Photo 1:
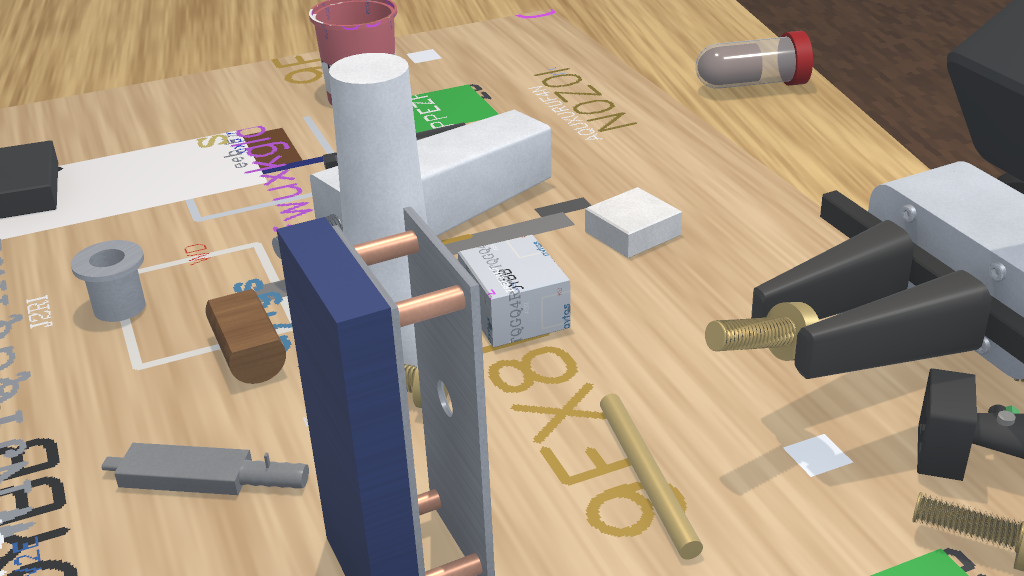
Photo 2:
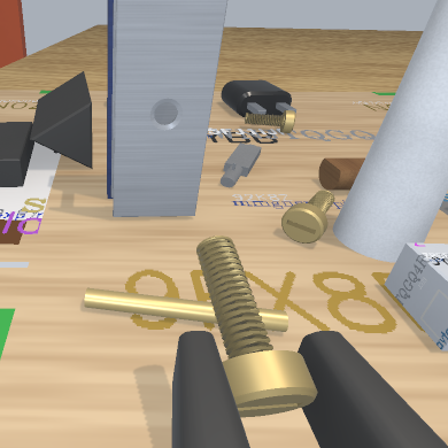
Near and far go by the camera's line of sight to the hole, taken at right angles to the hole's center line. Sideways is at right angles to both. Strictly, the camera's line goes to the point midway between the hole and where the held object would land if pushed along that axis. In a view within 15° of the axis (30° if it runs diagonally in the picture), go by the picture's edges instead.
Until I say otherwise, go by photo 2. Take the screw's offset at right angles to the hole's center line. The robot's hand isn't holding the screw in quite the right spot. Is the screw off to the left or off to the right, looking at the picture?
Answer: It's off to the left.
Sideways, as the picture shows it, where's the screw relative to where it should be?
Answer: Too far left
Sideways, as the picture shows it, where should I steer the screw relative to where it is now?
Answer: Further right
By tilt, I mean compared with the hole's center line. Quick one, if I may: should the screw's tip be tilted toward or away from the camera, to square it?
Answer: Away
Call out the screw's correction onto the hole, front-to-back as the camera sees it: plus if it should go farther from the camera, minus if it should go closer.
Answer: -4.4 mm
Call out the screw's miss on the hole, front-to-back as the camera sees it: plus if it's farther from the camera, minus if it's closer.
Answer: +4.4 mm
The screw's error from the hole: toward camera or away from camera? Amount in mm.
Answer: Away from camera, 4.4 mm.
